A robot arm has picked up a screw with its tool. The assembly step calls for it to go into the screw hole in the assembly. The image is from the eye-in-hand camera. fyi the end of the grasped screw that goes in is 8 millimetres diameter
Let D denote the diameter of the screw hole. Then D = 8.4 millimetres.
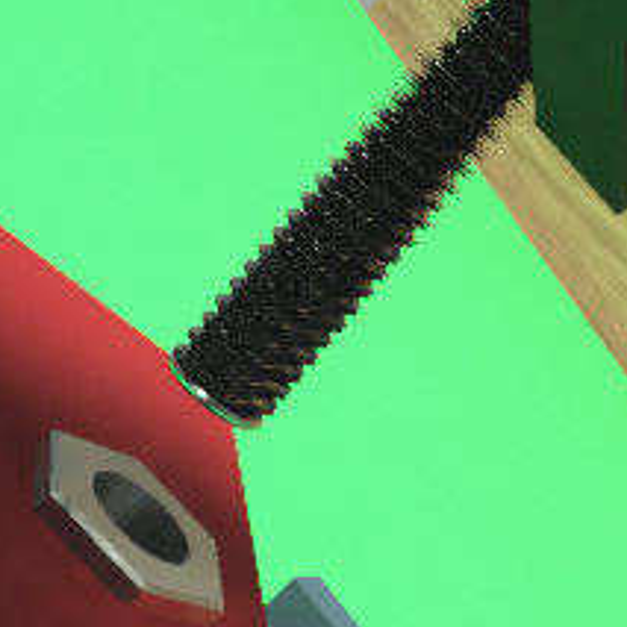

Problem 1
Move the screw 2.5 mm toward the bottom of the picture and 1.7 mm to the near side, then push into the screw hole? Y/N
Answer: No. Swing the screw's top 5 degrees toward the bottom of the picture and 2 degrees to the near side, pivoting on its bottom. Then make that move, and push it straight in.
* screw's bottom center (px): (212, 394)
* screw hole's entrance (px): (142, 517)
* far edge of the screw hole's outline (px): (158, 500)
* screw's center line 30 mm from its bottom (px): (505, 42)
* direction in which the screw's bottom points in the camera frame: [-0.65, 0.75, 0.13]
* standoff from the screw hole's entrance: 8.9 mm
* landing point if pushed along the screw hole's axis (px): (121, 484)
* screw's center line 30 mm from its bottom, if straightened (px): (537, 73)
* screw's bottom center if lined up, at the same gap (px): (234, 426)
